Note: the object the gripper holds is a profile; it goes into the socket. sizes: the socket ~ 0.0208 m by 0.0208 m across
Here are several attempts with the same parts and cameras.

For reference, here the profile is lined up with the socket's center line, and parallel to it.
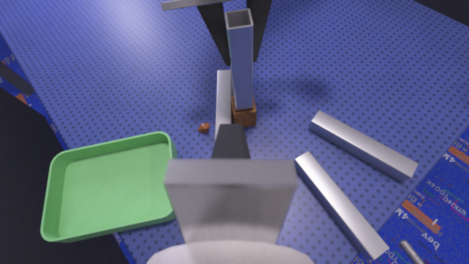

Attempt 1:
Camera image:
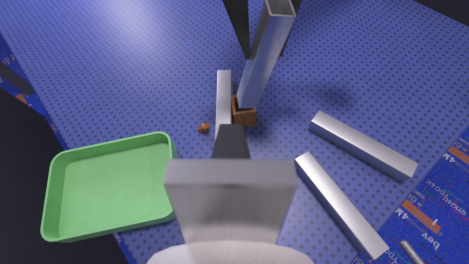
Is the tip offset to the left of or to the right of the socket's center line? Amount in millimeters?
3.7 mm right
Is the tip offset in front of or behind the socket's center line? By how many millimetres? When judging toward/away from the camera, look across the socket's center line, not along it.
6.7 mm in front
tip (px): (246, 100)

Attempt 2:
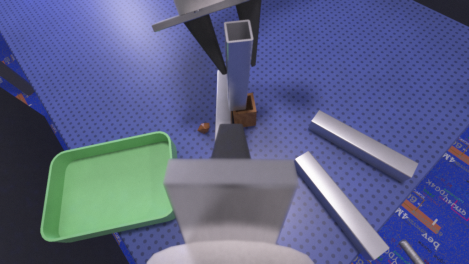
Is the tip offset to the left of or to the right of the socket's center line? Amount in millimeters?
7.9 mm left
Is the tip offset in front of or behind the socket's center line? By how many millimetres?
0.8 mm behind
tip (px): (236, 102)

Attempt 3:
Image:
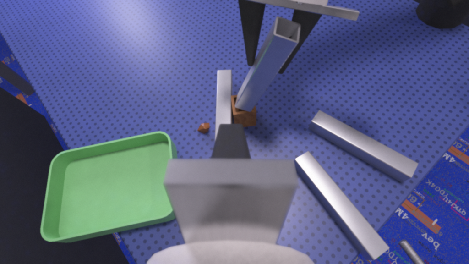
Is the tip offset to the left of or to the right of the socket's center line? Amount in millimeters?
1.3 mm right
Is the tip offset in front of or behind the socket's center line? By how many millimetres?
1.9 mm in front
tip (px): (244, 102)

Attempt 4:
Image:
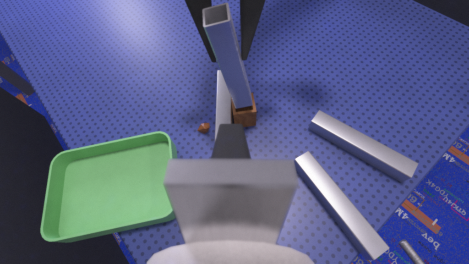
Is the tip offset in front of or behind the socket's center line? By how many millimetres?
3.1 mm in front
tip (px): (243, 99)

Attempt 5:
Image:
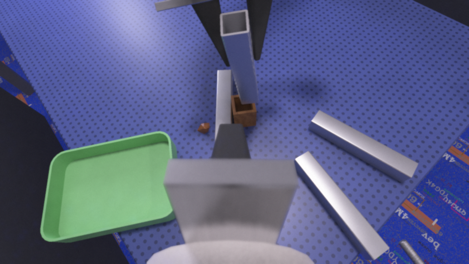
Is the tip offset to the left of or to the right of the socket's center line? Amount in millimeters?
7.5 mm right
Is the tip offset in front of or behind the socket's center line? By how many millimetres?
1.5 mm behind
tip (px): (249, 95)

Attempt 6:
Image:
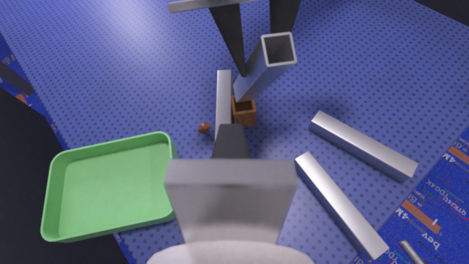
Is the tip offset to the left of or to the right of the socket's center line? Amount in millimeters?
0.8 mm right
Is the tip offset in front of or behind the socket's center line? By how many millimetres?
4.5 mm in front
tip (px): (243, 92)
